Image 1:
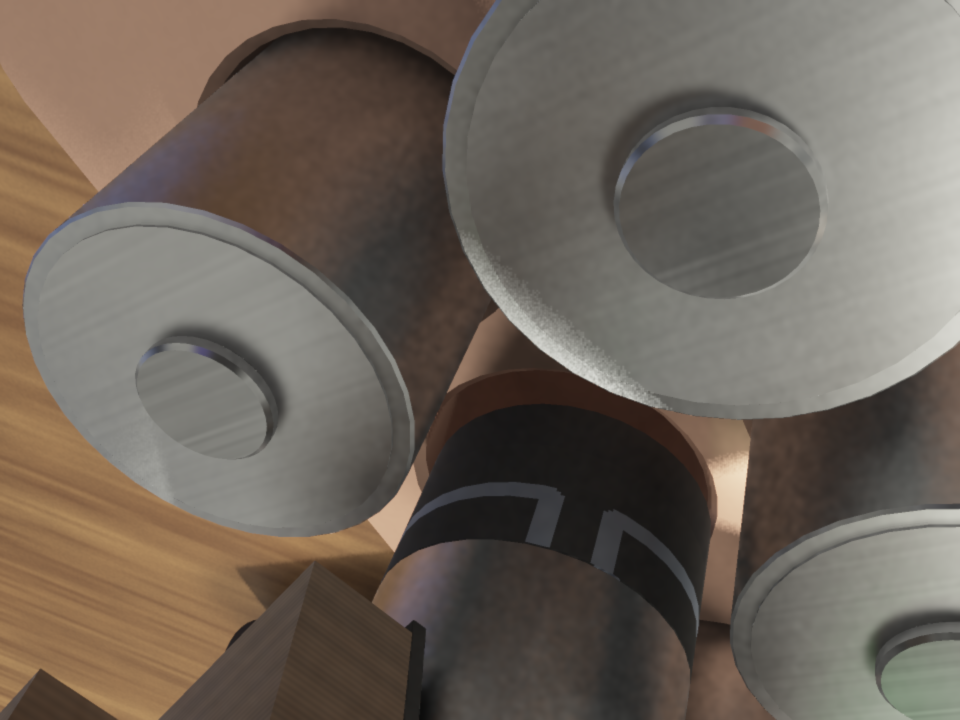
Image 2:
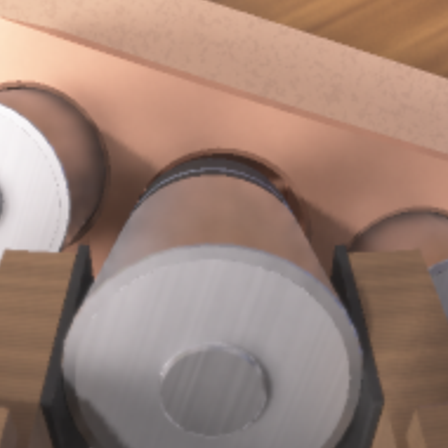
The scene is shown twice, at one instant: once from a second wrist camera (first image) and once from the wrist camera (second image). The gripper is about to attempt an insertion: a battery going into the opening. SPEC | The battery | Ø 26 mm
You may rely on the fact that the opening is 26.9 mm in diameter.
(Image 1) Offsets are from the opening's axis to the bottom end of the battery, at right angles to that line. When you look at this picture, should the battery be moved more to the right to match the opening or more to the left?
left
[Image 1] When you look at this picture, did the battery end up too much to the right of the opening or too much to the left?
right
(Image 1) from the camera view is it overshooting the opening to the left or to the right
to the right
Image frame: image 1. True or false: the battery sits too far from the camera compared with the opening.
True
